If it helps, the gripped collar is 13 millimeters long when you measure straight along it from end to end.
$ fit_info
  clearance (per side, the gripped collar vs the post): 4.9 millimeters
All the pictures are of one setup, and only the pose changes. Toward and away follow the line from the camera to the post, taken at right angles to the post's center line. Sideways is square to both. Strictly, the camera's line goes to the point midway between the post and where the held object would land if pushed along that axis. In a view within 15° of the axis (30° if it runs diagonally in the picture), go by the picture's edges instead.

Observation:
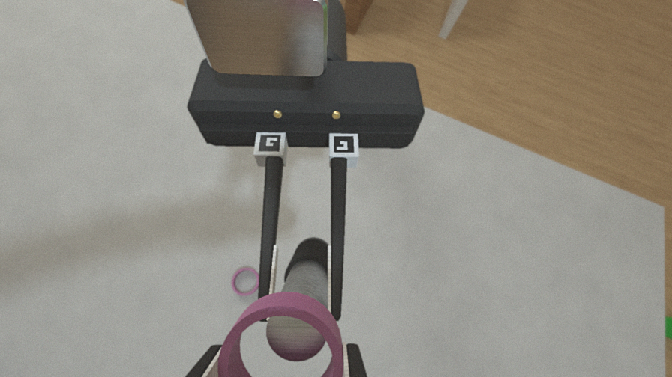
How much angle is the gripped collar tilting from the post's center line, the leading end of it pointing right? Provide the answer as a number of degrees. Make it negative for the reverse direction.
0
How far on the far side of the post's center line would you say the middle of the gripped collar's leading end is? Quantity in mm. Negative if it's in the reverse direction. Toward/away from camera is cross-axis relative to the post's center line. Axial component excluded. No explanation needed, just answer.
1
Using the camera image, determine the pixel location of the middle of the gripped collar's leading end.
(286, 345)

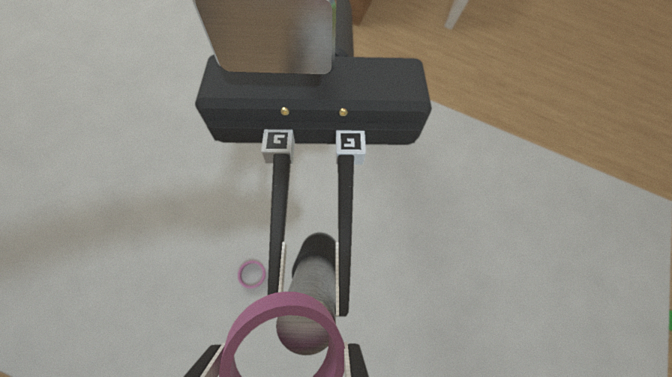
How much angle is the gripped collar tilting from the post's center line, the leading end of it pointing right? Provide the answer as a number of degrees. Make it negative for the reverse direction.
-13
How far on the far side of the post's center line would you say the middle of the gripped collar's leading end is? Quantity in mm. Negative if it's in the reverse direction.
2
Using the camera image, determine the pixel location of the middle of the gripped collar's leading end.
(283, 346)

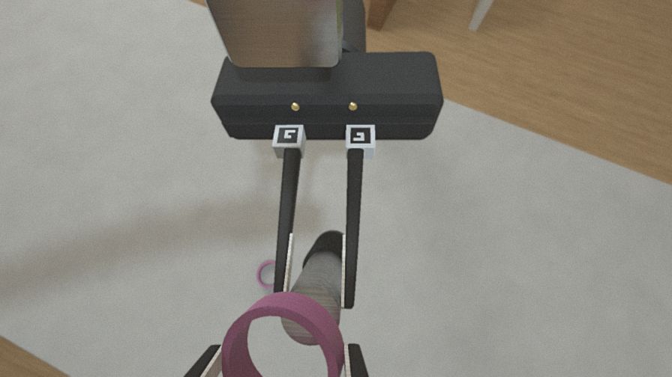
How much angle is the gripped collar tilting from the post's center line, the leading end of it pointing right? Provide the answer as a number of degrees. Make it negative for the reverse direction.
7
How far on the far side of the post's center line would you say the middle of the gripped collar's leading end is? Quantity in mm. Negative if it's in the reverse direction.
7
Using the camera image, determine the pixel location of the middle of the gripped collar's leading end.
(290, 345)

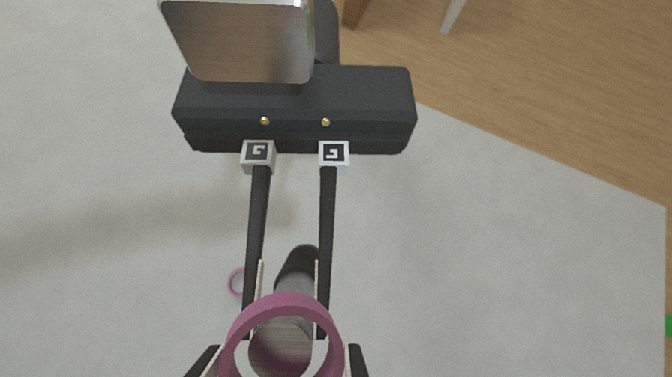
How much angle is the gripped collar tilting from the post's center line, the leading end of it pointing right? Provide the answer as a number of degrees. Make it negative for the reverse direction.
-11
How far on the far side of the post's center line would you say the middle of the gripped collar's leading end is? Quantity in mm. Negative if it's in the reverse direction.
-6
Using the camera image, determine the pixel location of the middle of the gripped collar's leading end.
(283, 346)

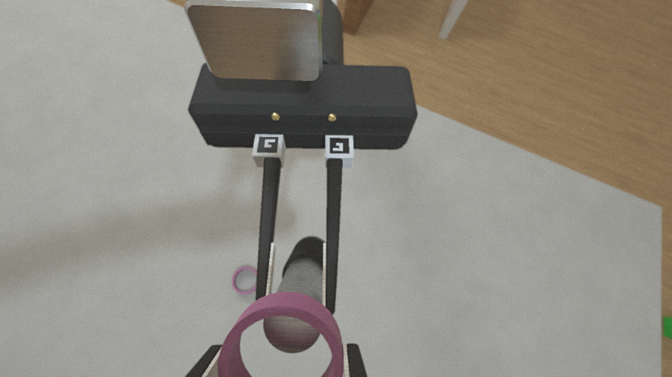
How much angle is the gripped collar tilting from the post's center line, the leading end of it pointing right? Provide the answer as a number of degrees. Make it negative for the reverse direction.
0
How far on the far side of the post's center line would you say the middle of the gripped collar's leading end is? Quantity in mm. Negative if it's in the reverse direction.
0
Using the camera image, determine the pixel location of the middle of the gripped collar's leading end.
(286, 345)

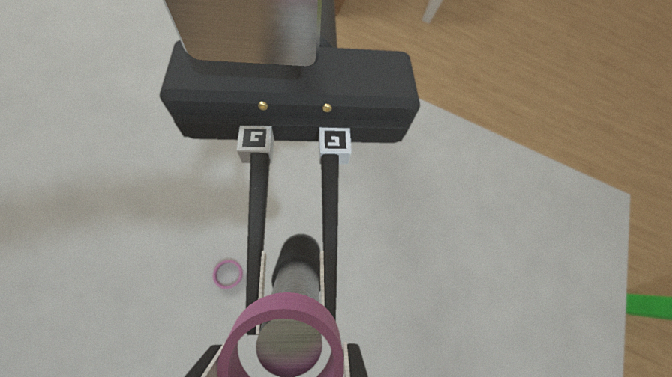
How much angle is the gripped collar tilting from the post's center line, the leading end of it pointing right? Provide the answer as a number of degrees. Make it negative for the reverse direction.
0
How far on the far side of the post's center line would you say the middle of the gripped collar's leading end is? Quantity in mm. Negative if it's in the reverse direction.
-2
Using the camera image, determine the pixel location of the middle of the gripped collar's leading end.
(285, 345)
